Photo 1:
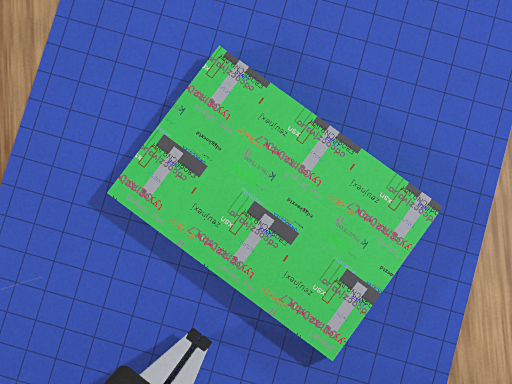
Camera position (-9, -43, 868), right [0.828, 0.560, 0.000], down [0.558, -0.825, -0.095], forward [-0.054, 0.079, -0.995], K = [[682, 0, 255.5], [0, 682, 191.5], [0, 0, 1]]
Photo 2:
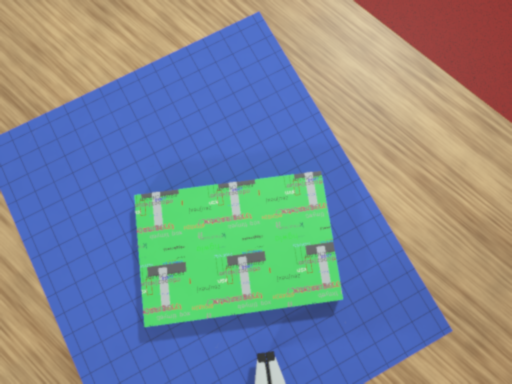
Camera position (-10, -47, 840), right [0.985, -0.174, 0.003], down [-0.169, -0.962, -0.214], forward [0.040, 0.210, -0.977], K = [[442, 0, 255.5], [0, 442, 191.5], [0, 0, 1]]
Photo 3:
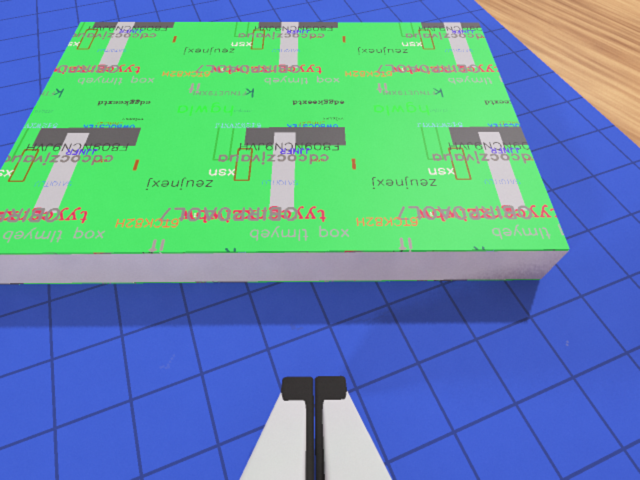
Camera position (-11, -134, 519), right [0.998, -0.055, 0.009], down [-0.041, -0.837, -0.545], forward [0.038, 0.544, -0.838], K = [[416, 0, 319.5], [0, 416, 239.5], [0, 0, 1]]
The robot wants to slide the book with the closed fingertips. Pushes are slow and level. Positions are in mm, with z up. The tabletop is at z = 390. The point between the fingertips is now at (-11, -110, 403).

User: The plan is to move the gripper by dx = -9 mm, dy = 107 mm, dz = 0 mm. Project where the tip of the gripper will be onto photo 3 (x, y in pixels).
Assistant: (278, 125)

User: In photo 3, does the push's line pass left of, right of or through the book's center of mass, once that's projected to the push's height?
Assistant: Through it

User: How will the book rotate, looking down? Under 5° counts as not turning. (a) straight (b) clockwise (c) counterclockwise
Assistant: a
